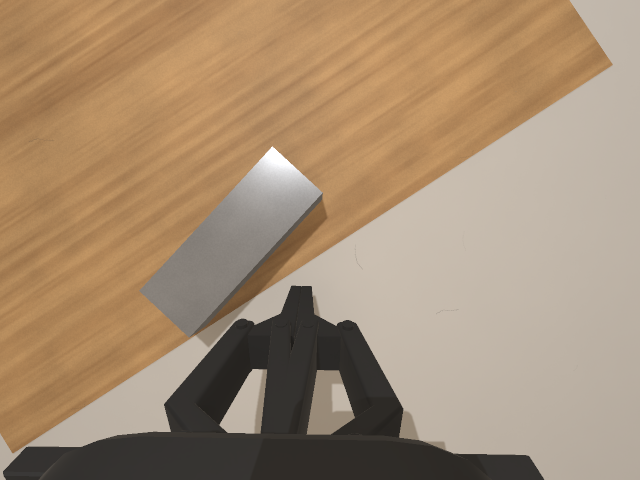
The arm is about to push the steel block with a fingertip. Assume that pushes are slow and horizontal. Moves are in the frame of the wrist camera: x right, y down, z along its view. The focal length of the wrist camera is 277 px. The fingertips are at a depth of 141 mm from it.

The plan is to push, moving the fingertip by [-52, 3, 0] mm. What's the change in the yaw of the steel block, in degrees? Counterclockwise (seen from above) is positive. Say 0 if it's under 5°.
-17
